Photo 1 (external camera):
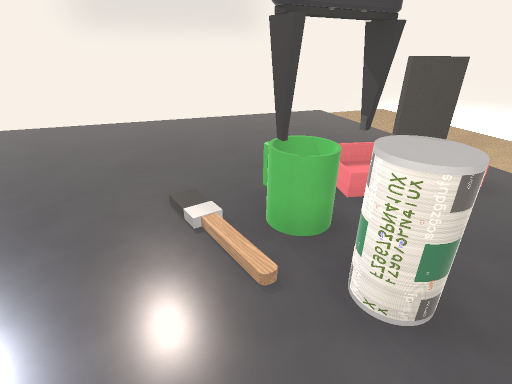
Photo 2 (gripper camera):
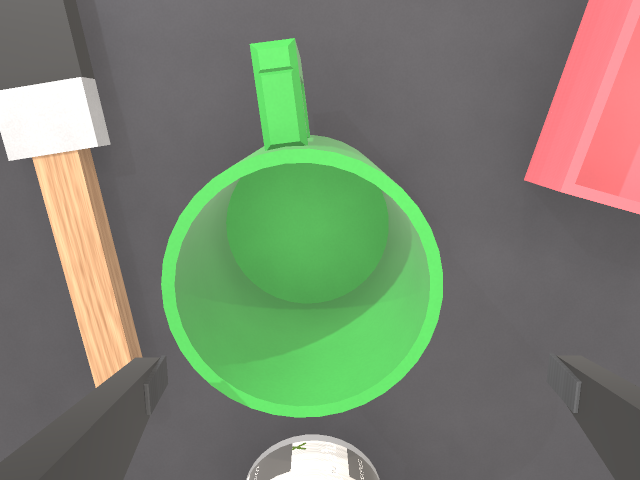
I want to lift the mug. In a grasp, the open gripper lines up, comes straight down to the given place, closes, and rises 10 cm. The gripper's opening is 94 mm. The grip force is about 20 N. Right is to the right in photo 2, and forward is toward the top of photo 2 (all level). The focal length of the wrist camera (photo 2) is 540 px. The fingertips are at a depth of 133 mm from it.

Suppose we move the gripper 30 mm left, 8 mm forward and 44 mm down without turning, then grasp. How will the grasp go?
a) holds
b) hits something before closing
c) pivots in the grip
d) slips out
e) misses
b

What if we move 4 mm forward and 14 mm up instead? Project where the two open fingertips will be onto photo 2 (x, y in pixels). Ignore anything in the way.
(148, 384) and (576, 382)
